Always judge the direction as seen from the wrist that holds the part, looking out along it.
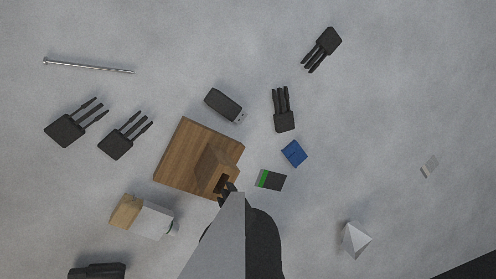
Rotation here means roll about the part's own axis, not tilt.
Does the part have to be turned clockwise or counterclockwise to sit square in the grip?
counterclockwise
